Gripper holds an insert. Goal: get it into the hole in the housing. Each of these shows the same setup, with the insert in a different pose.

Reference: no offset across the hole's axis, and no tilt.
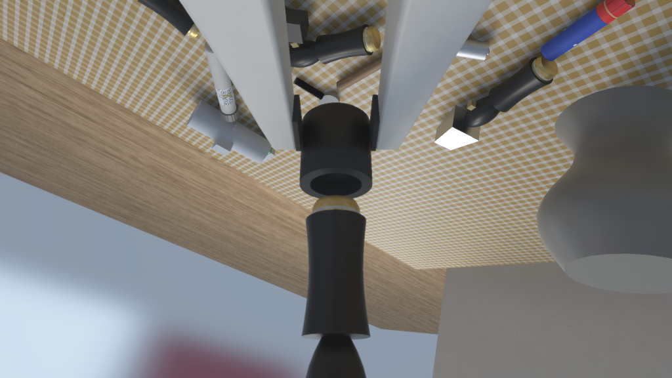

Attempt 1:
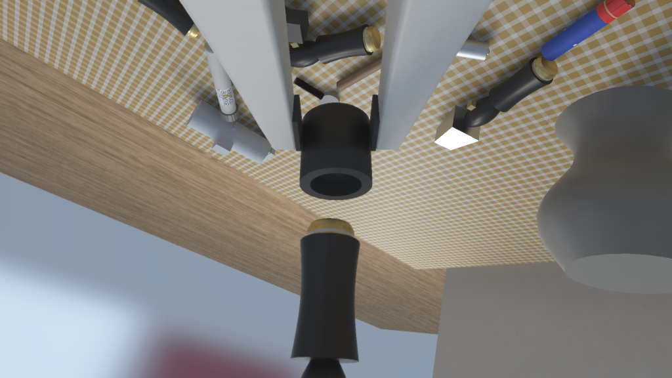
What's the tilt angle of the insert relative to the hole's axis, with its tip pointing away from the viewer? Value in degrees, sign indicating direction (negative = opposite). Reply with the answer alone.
2
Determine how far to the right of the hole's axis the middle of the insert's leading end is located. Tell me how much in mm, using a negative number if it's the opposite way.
-2
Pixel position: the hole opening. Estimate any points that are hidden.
[335, 185]

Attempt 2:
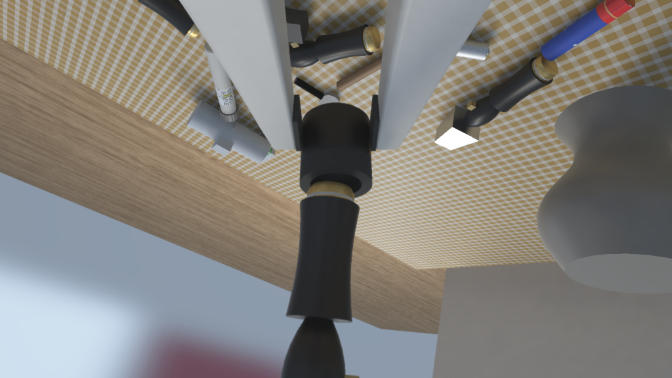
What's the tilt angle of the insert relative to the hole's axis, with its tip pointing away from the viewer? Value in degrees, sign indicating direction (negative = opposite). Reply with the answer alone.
-4
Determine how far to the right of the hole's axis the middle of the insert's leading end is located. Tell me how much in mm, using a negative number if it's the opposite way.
-1
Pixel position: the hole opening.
[335, 185]

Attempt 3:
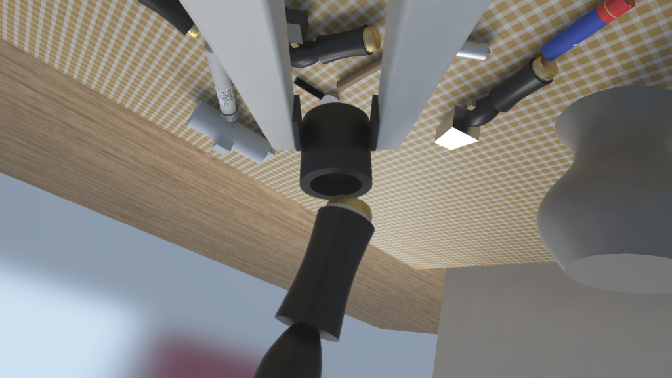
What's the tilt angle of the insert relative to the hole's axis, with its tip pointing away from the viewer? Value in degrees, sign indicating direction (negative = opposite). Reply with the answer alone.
3
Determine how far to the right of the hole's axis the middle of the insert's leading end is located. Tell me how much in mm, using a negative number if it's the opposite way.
5
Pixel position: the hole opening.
[335, 185]

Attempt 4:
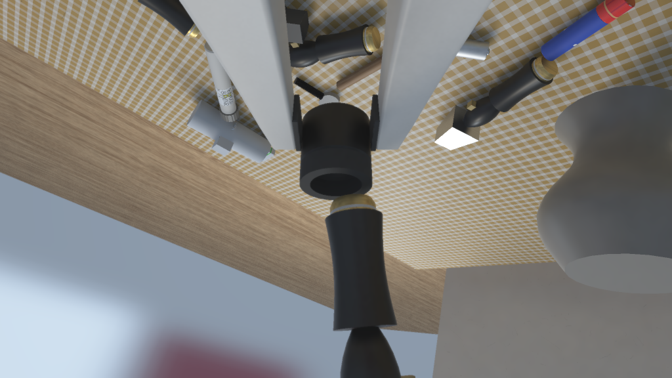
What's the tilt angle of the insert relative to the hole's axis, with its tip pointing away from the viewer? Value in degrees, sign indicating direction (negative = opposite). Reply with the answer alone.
-4
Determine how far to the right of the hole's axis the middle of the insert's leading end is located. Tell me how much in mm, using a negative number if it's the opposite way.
5
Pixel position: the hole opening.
[335, 185]

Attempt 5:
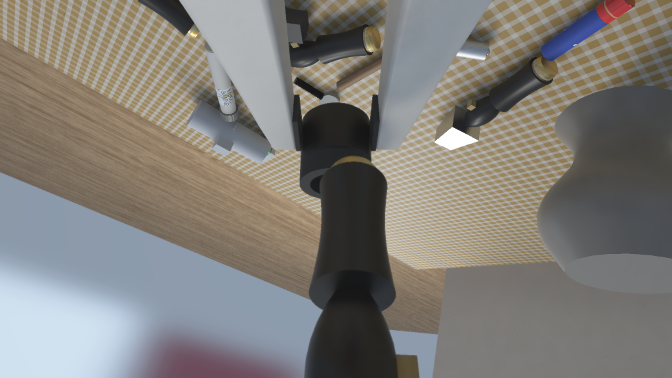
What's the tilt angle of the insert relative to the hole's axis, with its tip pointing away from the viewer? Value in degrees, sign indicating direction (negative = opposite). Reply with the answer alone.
20
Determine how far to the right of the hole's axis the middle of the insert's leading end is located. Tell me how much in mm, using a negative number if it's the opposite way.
5
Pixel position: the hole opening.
[335, 185]

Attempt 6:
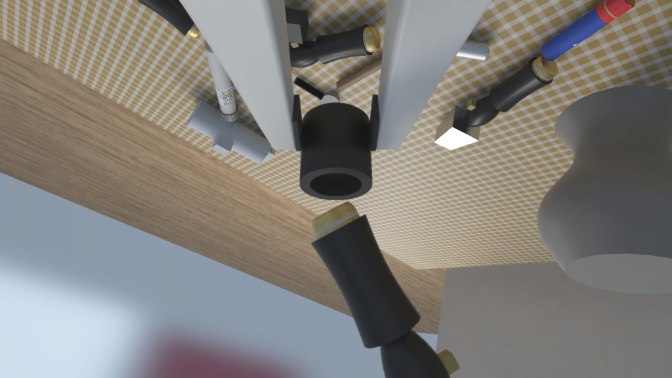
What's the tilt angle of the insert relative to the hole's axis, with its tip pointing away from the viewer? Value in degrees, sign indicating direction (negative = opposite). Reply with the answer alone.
-20
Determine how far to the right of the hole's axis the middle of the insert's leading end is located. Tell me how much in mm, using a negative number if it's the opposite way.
-2
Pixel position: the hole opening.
[335, 185]

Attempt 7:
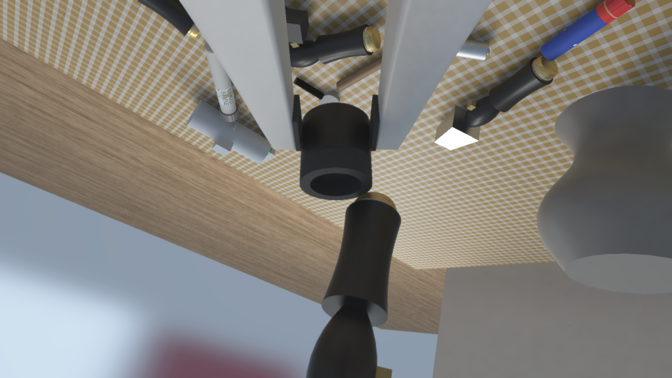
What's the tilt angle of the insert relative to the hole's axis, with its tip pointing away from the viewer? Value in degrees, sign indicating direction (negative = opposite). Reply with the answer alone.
16
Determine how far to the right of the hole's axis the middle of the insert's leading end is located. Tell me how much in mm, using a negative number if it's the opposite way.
13
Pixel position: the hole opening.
[335, 185]
